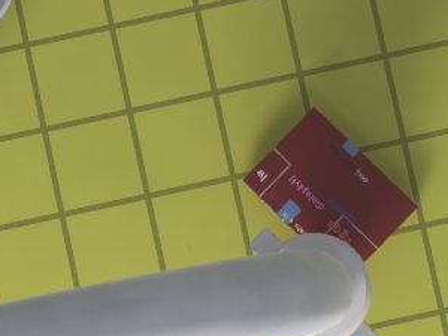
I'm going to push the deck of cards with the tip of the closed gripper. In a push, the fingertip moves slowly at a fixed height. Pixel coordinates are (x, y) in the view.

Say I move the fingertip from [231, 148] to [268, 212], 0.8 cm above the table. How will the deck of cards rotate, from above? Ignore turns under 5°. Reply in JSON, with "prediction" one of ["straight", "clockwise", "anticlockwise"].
{"prediction": "anticlockwise"}
